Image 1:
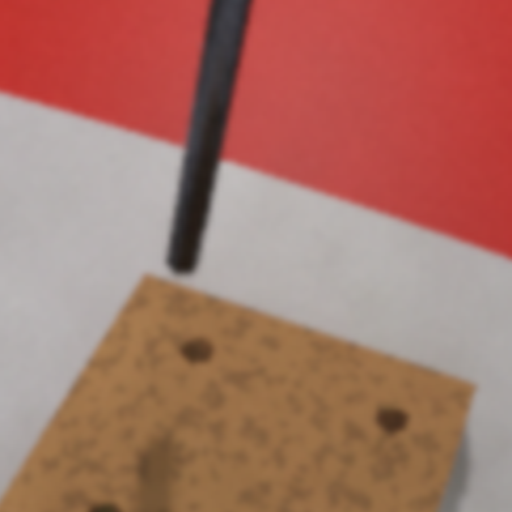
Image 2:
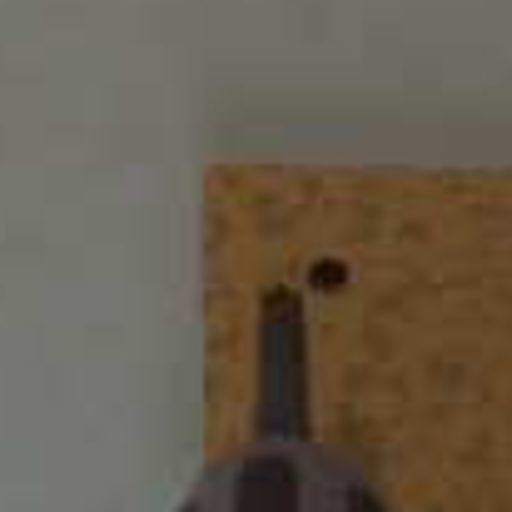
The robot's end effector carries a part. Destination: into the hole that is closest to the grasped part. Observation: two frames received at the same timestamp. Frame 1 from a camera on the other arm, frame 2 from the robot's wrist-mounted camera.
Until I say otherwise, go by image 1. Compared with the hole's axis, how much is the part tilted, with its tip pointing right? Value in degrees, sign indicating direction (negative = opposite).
-7.1
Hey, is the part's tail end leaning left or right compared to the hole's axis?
right
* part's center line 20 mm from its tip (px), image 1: (198, 179)
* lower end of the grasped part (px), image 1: (182, 265)
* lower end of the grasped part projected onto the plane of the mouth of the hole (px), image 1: (181, 335)
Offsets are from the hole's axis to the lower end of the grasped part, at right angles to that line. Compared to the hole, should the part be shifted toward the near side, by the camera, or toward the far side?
Toward the near side, 4 mm.
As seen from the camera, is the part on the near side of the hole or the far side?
far
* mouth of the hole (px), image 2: (328, 279)
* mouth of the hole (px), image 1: (197, 350)
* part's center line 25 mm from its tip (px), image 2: (281, 364)
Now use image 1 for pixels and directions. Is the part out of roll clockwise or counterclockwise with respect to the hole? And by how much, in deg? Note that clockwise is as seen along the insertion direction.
0.0 deg
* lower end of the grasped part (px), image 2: (282, 305)
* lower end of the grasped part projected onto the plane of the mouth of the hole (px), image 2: (297, 264)
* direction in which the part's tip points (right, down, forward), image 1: [-0.13, 0.62, 0.77]
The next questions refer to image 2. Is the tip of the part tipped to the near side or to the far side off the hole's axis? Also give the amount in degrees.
4.5 deg to the far side
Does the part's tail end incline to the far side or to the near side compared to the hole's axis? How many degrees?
4.5 deg to the near side
